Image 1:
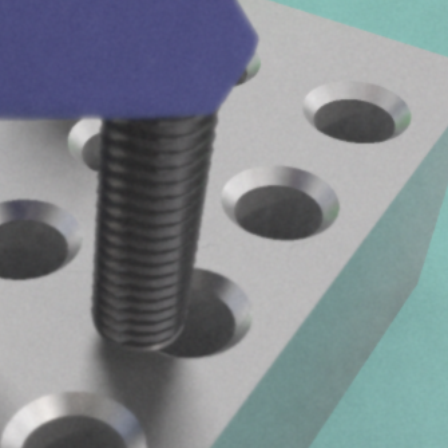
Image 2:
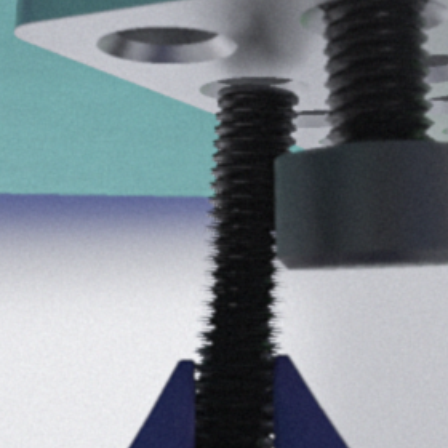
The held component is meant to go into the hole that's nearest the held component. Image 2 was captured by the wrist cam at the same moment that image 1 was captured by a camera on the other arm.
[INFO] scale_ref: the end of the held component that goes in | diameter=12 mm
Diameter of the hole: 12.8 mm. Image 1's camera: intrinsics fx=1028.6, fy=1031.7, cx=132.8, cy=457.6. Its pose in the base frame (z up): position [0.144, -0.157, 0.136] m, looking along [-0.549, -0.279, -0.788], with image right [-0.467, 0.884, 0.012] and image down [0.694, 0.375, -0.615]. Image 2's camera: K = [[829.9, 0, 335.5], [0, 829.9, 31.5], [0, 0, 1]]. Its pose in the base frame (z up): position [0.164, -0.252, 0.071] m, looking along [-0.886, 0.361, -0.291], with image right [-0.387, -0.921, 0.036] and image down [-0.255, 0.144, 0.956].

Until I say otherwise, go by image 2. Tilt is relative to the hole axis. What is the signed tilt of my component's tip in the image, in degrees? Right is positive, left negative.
5°
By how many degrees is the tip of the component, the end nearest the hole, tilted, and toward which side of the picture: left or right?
5° to the right
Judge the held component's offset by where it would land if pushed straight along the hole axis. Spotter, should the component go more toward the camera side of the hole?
No
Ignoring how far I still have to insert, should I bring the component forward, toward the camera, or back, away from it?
I should bring it back.
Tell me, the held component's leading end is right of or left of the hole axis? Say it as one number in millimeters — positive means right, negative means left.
0
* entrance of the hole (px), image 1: [187, 311]
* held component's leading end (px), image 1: [138, 318]
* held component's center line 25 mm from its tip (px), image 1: [154, 158]
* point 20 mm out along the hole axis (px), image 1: [197, 182]
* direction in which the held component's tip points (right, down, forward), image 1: [-0.07, 0.56, 0.83]
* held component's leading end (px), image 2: [258, 93]
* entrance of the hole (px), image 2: [255, 90]
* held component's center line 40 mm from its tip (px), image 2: [234, 399]
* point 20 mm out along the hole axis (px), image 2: [256, 225]
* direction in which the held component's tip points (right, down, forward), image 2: [0.05, -0.95, 0.29]
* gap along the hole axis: 2 mm
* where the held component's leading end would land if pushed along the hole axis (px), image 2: [258, 78]
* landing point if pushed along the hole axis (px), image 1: [137, 331]
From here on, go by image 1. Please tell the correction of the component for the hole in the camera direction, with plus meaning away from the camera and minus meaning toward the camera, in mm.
+4 mm
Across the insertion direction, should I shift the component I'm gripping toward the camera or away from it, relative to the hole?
I should shift it away from the camera.
